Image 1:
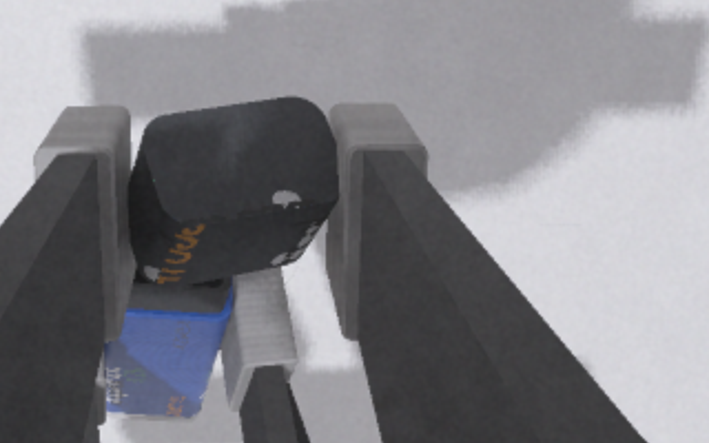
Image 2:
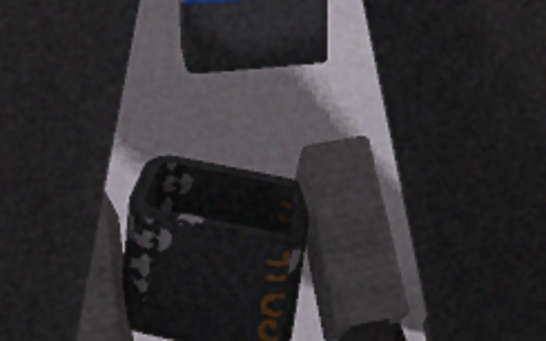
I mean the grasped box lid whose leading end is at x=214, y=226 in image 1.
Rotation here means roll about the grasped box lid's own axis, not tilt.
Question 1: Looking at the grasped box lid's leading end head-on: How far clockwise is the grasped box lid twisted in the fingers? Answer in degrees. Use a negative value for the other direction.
17
